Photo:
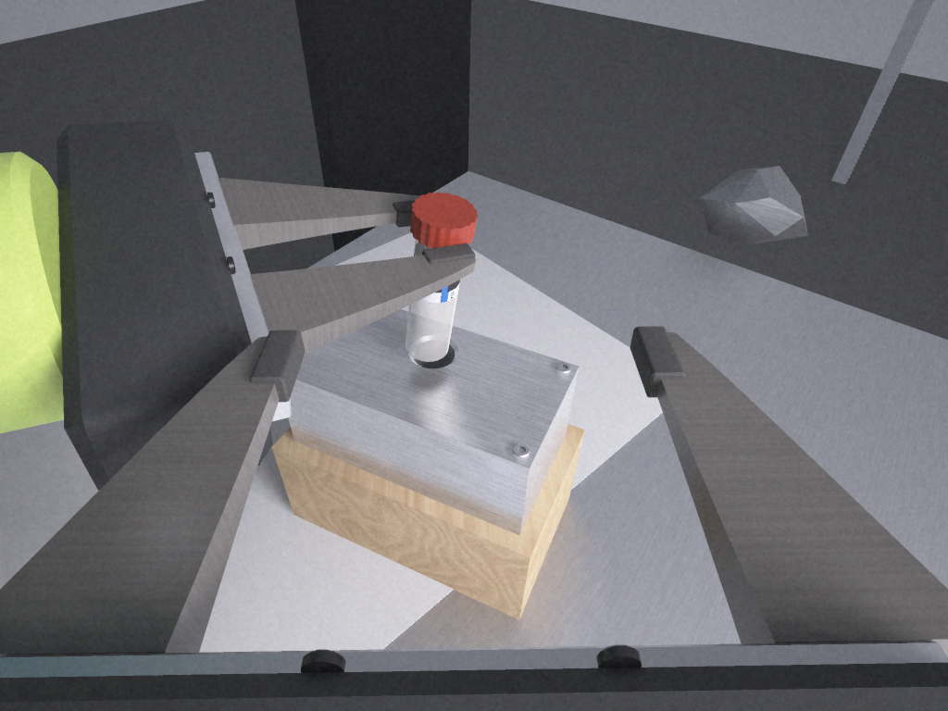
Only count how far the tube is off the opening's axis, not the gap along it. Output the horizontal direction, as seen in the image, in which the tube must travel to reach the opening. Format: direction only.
right

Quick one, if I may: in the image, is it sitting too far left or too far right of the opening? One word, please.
left

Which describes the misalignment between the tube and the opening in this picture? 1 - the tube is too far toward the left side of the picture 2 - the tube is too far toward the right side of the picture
1

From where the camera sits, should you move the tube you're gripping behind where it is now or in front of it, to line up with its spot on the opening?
Behind

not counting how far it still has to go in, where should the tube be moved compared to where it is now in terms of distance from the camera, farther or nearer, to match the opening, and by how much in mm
farther, 7.6 mm

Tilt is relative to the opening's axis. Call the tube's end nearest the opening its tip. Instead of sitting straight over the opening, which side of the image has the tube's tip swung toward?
Left

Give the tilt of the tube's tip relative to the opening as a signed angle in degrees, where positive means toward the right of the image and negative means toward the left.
-7°

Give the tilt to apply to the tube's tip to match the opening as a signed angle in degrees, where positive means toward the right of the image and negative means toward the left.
+7°

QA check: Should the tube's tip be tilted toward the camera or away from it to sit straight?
The tip should be tilted 3° toward the camera.
